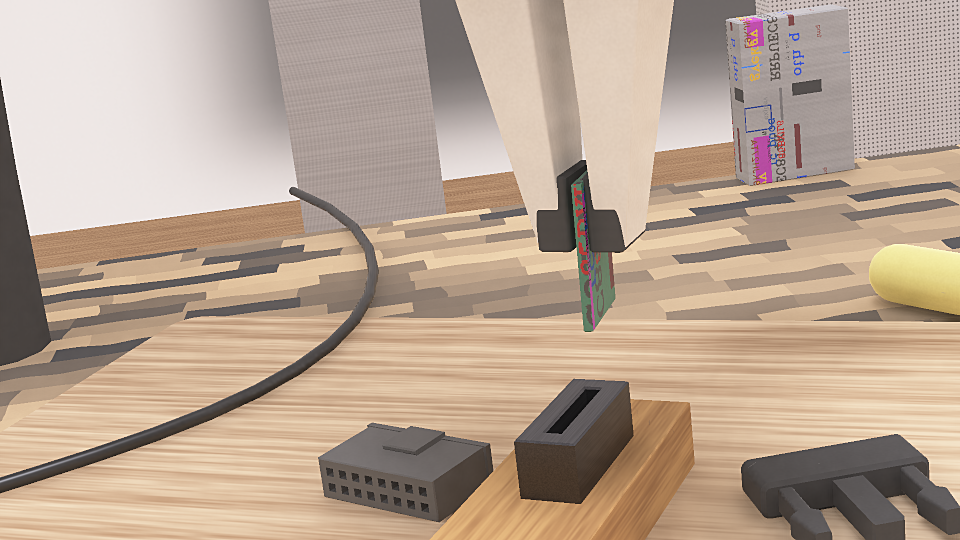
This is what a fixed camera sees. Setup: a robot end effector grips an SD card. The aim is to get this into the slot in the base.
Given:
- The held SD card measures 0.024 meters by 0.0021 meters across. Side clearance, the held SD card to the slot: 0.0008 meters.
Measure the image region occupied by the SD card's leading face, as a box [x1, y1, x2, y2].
[583, 299, 615, 332]
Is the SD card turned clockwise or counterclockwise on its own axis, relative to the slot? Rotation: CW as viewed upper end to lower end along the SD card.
Counterclockwise
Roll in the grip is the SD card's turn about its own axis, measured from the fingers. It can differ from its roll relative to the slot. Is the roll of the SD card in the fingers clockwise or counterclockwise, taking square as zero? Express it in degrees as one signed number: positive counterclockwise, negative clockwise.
+7.8
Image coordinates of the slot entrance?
(573, 409)
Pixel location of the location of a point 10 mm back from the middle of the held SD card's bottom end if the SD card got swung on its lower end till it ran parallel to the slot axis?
(596, 271)
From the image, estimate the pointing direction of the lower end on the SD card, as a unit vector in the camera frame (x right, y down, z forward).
[0.10, 0.96, 0.25]
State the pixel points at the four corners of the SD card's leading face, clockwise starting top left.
(606, 299), (615, 299), (593, 332), (583, 332)
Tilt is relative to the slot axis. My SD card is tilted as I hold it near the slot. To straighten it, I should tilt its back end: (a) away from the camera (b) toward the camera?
b
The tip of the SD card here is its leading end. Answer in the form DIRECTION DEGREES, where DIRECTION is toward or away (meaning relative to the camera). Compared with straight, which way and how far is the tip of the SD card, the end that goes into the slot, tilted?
toward 1.9
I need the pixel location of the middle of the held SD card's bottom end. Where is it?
(600, 315)
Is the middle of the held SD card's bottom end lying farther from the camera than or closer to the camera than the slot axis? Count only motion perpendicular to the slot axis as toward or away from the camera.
Farther
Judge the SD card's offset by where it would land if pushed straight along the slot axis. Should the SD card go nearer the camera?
Yes
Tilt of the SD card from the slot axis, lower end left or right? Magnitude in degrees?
Left, 0.8°
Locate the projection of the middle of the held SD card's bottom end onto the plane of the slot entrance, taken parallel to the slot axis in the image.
(608, 401)
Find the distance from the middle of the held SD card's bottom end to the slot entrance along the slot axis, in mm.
20 mm
